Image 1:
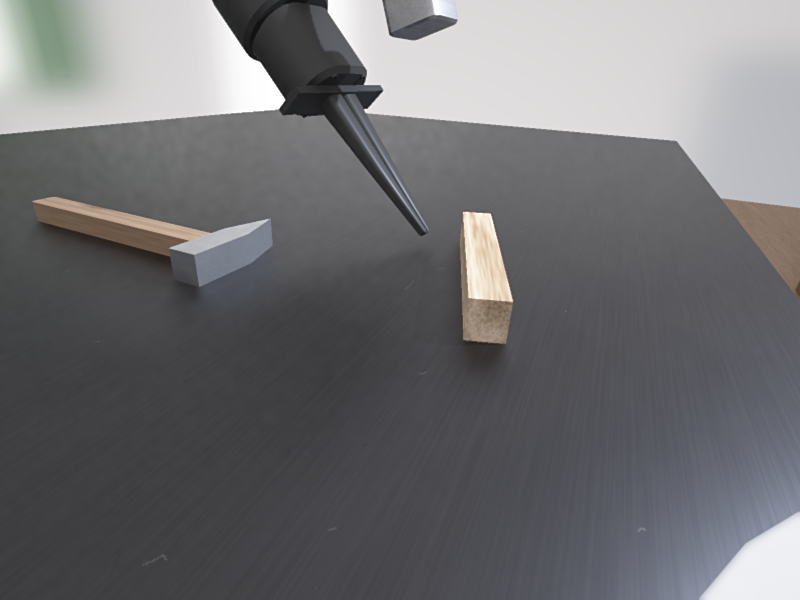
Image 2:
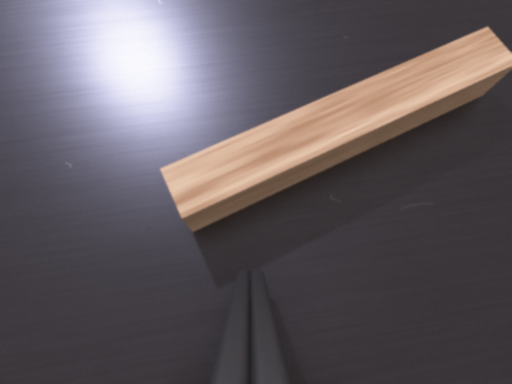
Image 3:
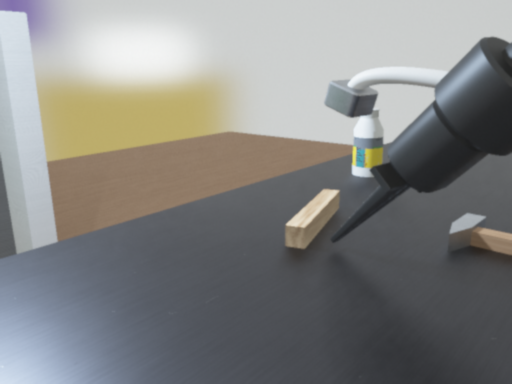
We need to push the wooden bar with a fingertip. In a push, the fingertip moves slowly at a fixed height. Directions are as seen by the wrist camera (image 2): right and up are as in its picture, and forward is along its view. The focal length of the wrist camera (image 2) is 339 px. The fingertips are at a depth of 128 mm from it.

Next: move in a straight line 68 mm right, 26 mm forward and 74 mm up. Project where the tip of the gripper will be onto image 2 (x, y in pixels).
[402, 97]

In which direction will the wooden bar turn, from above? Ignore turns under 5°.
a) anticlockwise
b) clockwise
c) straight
a
